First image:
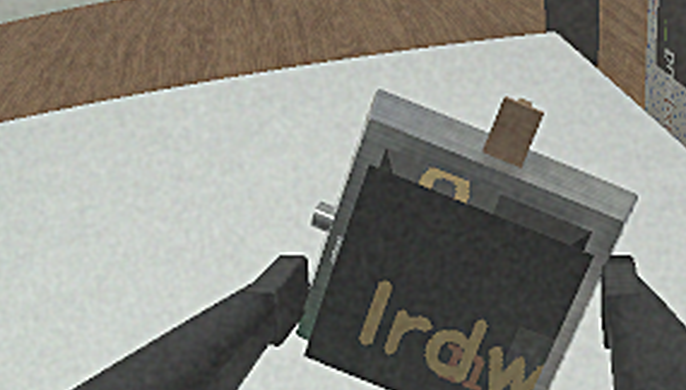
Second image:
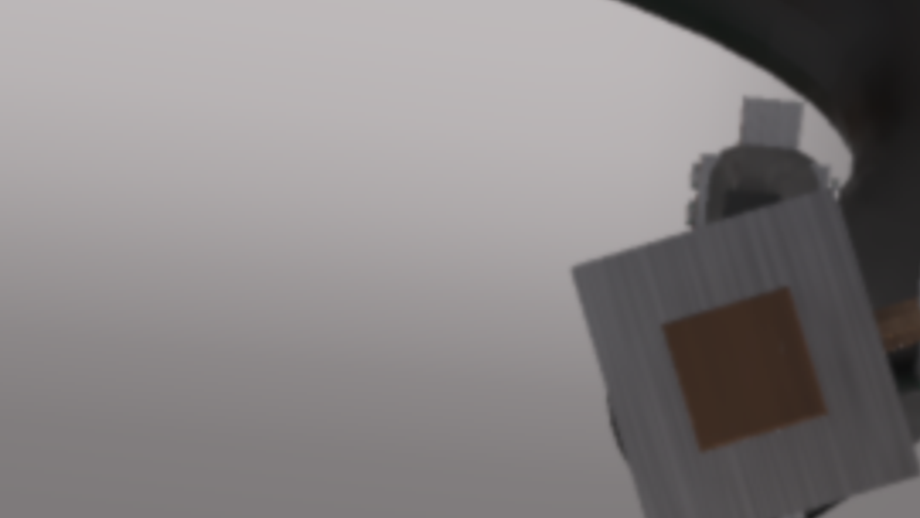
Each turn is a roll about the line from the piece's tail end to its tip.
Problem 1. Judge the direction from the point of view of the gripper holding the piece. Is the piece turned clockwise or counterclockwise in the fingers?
clockwise
